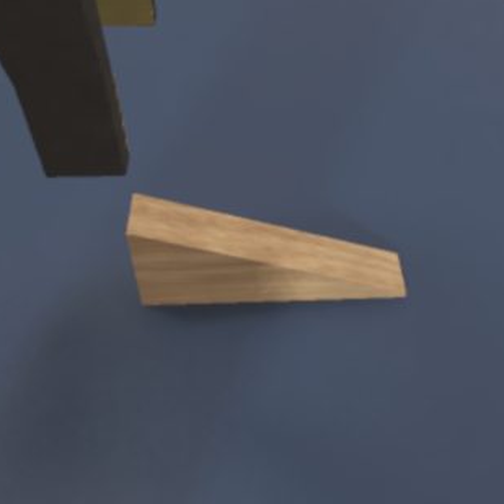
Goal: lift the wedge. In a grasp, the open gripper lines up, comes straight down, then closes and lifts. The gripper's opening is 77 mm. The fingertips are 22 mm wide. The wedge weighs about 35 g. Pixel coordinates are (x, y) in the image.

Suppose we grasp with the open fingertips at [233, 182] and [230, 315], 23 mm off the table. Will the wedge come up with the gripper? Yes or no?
Yes
